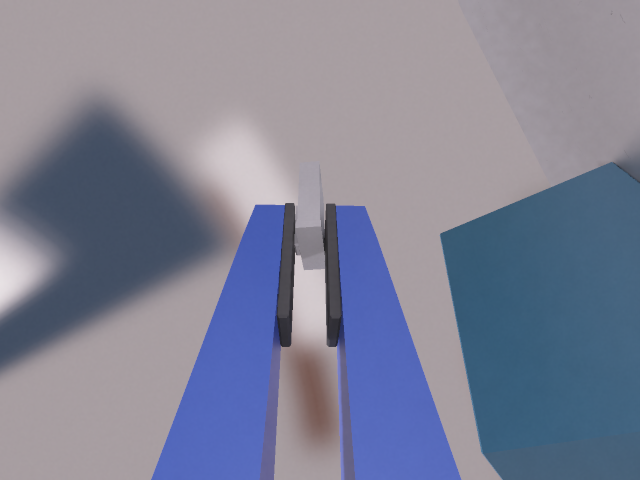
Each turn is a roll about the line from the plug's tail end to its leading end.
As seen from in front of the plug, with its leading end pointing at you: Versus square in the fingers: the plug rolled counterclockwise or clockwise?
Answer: Clockwise

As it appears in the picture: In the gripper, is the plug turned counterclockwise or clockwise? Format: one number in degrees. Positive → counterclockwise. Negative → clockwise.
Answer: 7

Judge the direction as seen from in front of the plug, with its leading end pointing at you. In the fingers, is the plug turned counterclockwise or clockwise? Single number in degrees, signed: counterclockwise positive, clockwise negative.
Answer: -7
